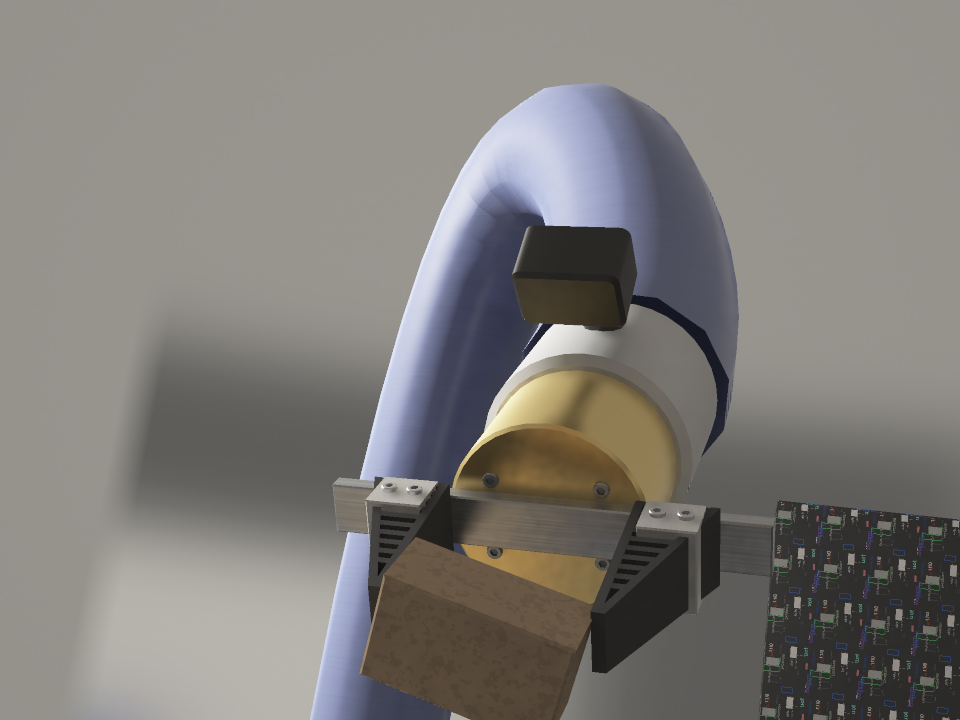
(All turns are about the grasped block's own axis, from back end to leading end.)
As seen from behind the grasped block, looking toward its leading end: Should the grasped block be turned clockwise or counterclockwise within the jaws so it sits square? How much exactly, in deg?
16° clockwise
